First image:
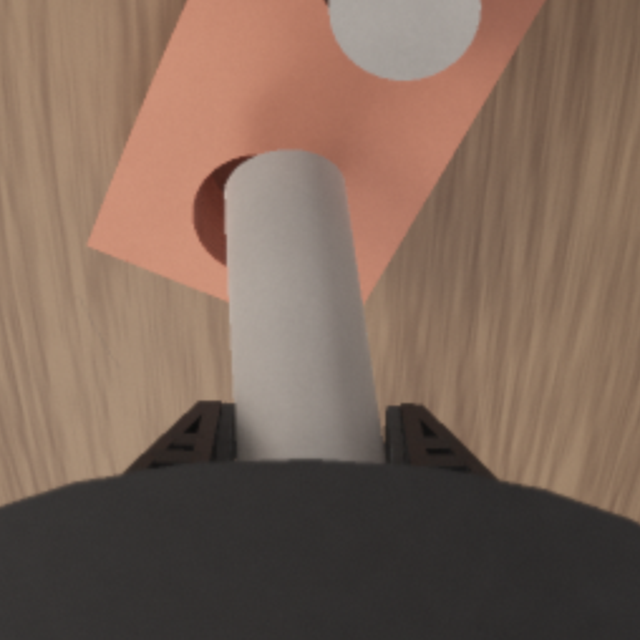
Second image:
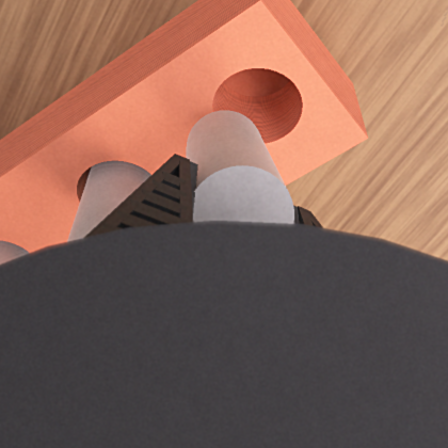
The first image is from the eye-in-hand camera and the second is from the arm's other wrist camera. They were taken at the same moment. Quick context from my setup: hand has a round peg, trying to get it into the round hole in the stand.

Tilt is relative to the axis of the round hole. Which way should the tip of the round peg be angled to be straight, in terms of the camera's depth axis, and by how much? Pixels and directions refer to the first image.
Away from the camera, 21°
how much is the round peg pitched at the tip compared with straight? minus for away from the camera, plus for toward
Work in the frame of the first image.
+21°
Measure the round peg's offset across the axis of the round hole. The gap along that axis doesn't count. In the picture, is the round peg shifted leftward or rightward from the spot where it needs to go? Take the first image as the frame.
It's shifted rightward.
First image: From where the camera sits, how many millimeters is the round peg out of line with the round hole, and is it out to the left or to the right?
4 mm, to the right
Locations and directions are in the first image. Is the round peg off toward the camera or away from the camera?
toward the camera
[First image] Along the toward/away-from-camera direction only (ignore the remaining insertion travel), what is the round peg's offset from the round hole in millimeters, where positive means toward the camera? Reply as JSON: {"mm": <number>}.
{"mm": 10}
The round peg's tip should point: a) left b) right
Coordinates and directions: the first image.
b
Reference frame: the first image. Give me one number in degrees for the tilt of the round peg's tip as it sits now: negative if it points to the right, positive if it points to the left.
+8°
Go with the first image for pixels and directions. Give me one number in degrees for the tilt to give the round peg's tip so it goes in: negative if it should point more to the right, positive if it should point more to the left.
-8°
